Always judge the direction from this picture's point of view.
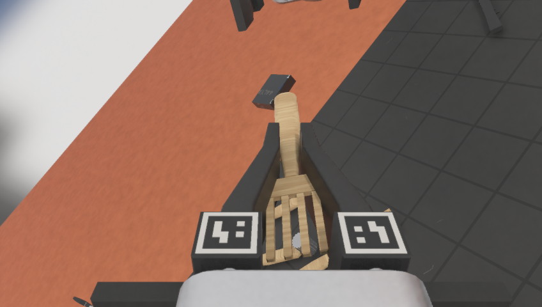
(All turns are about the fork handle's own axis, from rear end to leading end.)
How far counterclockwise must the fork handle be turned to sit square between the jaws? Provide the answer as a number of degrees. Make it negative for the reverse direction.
-12
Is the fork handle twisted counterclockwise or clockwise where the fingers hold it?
counterclockwise
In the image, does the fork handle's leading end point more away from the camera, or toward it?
away
